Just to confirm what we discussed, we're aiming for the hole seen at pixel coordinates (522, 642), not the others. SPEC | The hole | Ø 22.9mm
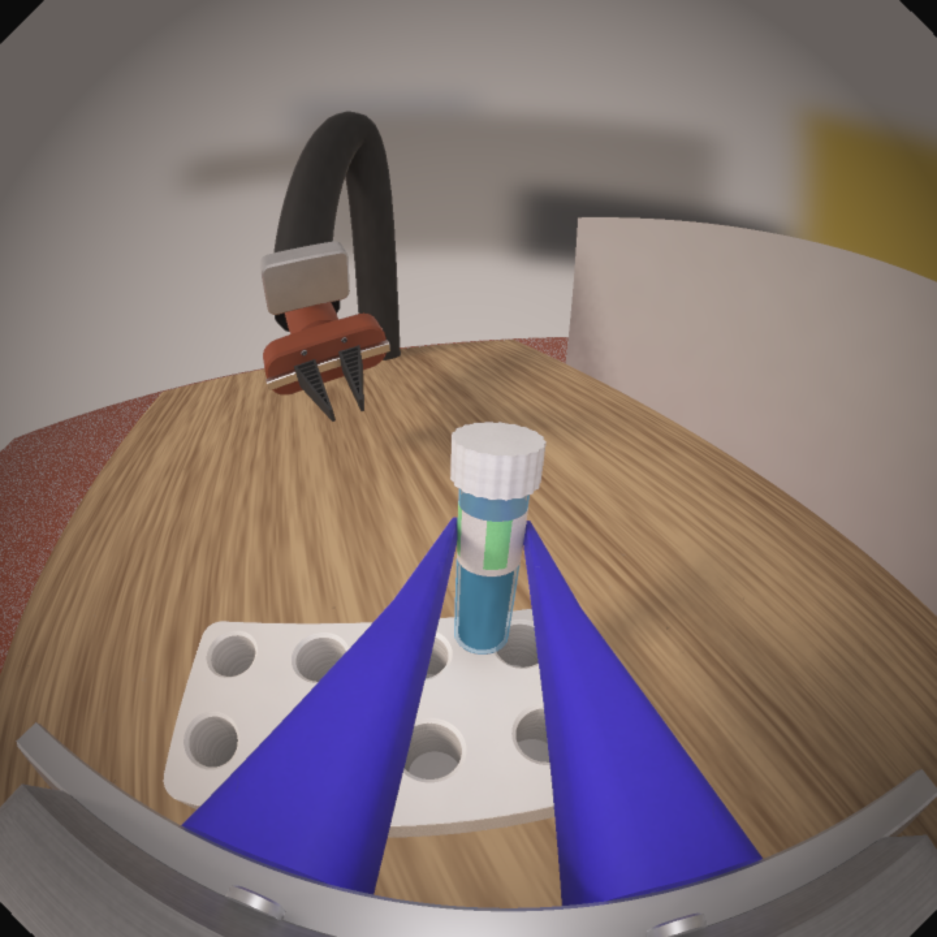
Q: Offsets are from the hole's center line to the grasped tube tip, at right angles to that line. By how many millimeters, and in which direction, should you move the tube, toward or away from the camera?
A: 3.1 mm away from the camera

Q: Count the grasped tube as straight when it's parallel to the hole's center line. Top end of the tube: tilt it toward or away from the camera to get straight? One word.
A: toward

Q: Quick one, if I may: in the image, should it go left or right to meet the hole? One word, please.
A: right

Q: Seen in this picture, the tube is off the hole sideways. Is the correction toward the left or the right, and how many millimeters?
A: Toward the right, 17.4 mm

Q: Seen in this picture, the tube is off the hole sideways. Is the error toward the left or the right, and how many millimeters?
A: Toward the left, 17.4 mm
